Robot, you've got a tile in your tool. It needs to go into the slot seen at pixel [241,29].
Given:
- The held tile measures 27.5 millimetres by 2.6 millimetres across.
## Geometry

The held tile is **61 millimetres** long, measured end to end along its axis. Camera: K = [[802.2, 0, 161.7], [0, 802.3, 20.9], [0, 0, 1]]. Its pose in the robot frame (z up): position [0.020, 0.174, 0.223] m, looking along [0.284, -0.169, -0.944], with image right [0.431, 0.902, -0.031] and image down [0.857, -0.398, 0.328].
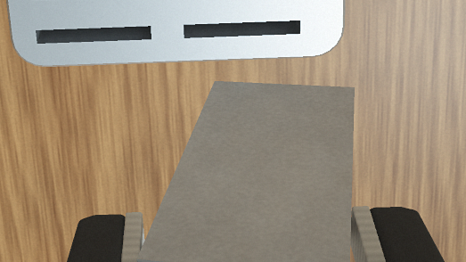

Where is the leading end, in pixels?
[283, 89]
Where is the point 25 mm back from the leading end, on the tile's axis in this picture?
[269, 148]
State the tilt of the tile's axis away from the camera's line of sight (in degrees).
24
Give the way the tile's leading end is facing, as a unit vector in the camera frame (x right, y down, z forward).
[0.23, -0.32, 0.92]
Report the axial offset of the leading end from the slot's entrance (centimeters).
3.8
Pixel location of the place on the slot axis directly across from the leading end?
[253, 93]
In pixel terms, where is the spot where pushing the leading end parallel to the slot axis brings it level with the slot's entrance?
[265, 25]
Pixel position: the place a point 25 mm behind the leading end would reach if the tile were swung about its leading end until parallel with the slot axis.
[299, 150]
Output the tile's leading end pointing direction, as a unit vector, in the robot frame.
[0.08, 0.18, -0.98]
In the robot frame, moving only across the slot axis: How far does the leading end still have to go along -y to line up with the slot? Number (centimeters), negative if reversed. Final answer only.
0.6
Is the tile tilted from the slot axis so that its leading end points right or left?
right
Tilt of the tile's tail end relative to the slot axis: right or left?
left
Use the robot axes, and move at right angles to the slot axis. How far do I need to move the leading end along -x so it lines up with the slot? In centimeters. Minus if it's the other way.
0.2
